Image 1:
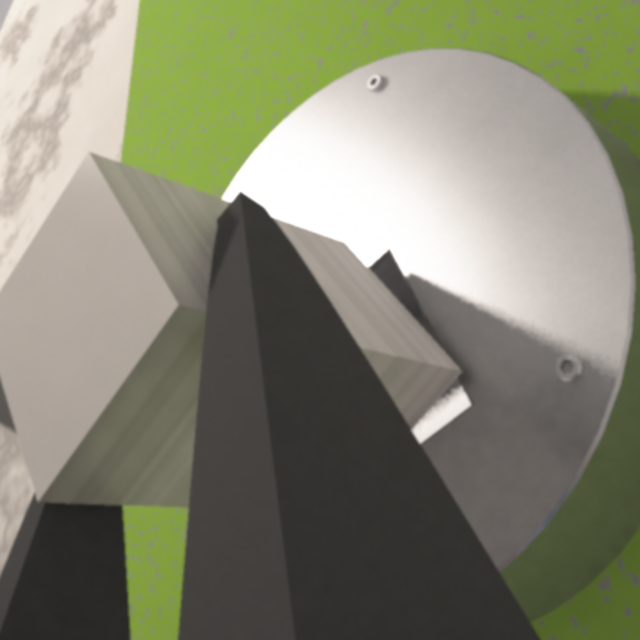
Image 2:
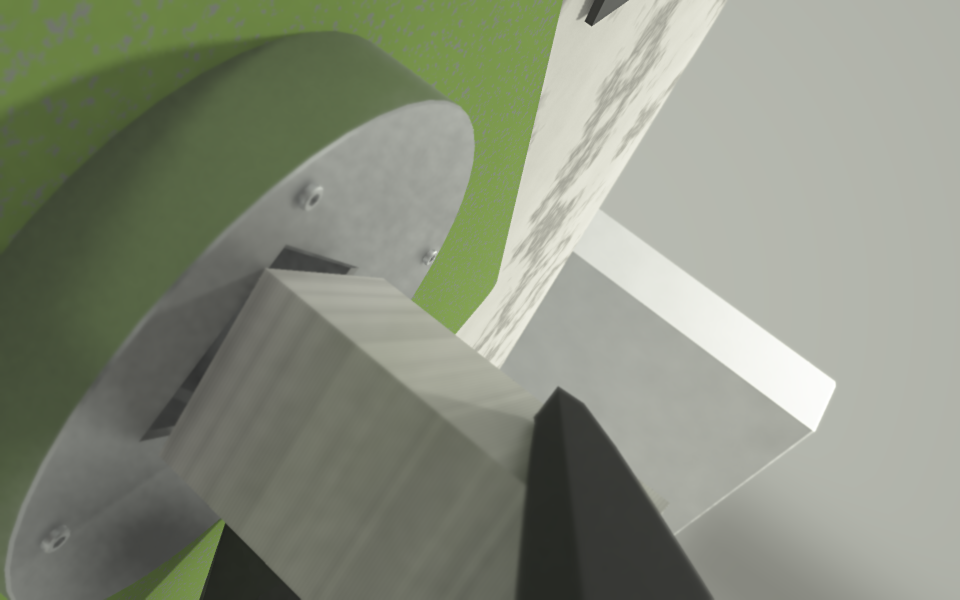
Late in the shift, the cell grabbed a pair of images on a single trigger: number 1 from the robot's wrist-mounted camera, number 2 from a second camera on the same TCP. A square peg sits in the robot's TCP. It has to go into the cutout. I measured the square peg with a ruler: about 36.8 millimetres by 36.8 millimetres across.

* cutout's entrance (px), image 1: [357, 376]
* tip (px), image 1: [342, 369]
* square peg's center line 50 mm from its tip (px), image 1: [153, 330]
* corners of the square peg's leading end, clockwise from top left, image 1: [344, 241], [462, 371], [340, 513], [248, 367]
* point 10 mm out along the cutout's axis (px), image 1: [323, 361]
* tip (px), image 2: [280, 358]
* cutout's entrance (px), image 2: [262, 343]
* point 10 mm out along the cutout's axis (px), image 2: [304, 378]
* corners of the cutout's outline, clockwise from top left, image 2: [284, 250], [354, 271], [245, 416], [145, 436]
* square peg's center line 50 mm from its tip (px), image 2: [491, 544]
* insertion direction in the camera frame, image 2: [-0.78, -0.61, 0.15]
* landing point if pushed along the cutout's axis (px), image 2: [262, 344]
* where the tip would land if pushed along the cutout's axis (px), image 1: [357, 375]
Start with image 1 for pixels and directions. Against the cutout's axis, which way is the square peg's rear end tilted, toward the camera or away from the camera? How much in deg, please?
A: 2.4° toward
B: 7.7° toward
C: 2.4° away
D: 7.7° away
B
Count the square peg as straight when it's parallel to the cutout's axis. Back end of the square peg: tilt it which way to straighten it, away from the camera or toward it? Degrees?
Away from the camera, 7.7°
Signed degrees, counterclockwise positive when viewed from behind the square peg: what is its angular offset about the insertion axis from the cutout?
+10.1
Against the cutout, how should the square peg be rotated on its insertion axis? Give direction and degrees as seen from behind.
Clockwise 10.1°
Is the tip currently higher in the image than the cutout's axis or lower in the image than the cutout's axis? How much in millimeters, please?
higher, 0.1 mm
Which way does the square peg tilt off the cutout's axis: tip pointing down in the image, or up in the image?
up
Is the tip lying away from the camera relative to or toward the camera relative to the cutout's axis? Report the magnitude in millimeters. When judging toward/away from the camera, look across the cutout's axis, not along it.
away, 0.1 mm
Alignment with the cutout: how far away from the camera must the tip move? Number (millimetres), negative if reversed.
-0.1
